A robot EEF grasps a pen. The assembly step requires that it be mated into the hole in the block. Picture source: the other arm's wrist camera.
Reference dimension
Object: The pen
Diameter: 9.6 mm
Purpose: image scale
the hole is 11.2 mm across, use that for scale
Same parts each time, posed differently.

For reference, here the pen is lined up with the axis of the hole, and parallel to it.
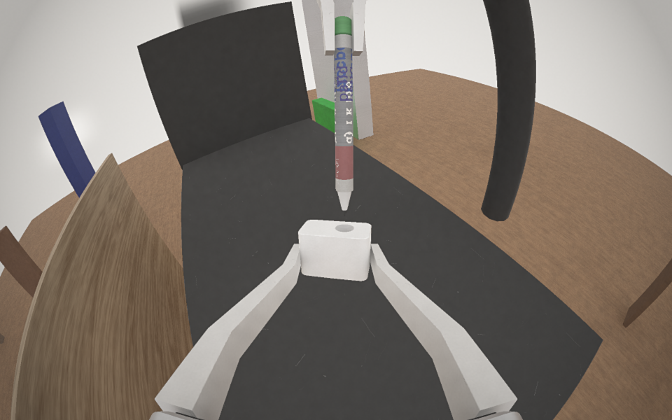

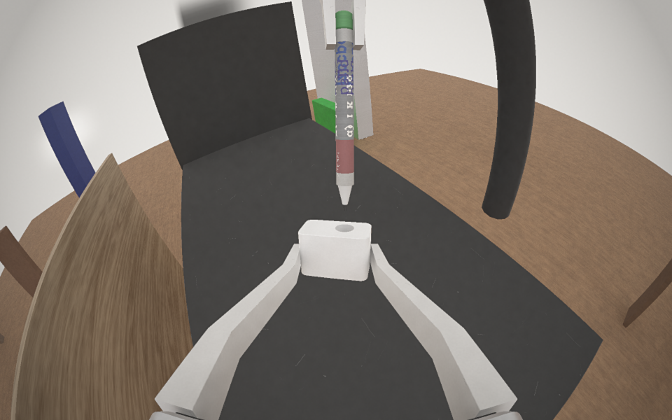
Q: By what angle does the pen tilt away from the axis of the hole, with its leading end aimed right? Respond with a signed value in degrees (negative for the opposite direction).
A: -0.2
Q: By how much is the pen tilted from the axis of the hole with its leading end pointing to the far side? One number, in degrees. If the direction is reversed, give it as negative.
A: -0.1
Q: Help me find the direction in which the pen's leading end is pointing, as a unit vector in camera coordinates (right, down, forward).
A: [0.01, 0.94, 0.34]

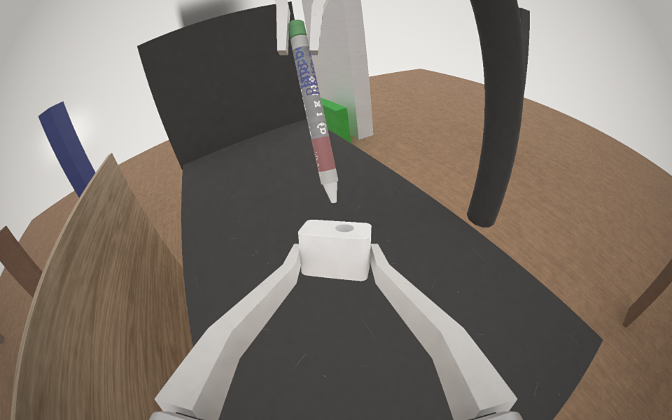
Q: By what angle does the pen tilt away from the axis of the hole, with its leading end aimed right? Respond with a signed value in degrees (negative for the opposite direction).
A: 11.0
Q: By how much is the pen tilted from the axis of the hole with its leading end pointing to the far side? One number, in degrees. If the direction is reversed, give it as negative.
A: -6.1
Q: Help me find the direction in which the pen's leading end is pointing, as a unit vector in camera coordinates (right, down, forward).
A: [0.20, 0.95, 0.23]

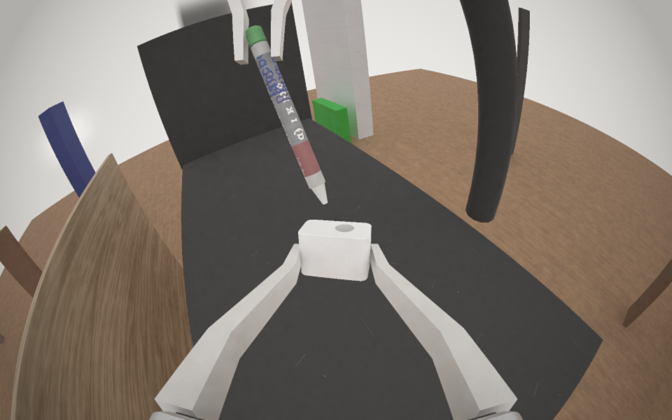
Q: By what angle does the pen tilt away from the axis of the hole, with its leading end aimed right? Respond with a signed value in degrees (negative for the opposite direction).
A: 20.5
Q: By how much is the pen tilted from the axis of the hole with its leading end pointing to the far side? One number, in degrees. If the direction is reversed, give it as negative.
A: 0.0
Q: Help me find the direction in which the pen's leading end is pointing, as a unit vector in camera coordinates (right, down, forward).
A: [0.36, 0.88, 0.32]

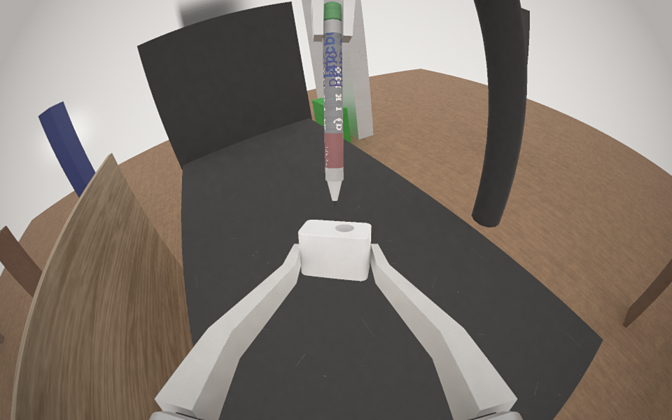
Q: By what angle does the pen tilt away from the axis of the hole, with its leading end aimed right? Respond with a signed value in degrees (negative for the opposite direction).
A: 0.0
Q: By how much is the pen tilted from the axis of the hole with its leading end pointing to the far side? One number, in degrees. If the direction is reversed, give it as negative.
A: 0.0
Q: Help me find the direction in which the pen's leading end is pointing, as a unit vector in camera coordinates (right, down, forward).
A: [0.01, 0.94, 0.34]
